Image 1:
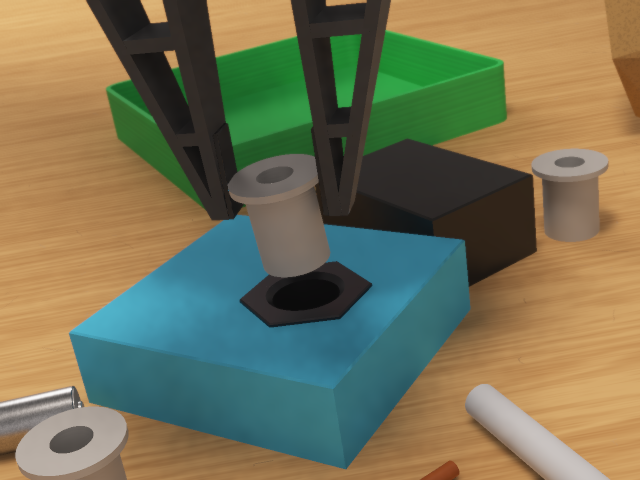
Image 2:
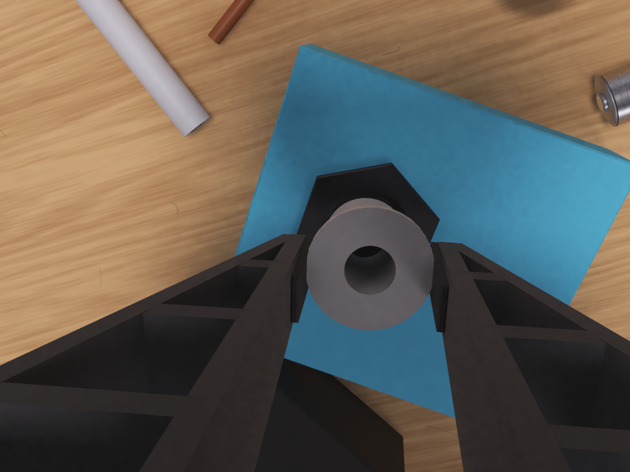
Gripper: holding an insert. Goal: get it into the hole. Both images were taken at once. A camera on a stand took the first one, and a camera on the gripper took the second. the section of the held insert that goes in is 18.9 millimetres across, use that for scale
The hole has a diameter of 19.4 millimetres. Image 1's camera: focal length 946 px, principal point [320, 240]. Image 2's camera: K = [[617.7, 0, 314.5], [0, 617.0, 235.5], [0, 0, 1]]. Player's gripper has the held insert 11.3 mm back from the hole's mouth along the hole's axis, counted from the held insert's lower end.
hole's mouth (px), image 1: [305, 290]
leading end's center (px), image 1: [296, 259]
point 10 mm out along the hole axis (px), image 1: [299, 259]
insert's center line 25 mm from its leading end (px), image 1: [275, 177]
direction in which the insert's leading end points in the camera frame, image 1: [0.21, 0.86, 0.46]
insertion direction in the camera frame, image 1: [0.14, 0.90, 0.42]
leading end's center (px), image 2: [364, 236]
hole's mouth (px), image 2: [365, 232]
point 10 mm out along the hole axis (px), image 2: [364, 245]
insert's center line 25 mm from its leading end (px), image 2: [369, 269]
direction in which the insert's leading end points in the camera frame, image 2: [0.04, -0.25, 0.97]
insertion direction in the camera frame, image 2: [0.10, -0.31, 0.94]
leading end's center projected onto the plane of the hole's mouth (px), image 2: [365, 223]
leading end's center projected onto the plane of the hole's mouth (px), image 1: [302, 294]
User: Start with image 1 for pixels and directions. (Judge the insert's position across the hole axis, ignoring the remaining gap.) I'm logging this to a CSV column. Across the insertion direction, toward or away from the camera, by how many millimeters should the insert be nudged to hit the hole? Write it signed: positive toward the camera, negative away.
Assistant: -2.4
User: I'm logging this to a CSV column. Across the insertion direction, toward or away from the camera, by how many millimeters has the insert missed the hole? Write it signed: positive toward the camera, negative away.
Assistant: 2.4
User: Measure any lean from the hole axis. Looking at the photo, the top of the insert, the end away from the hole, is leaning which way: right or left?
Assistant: left
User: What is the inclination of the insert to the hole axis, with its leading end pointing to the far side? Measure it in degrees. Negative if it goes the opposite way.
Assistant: +2.2
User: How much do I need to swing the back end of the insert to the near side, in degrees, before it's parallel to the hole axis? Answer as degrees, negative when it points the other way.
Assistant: -2.2
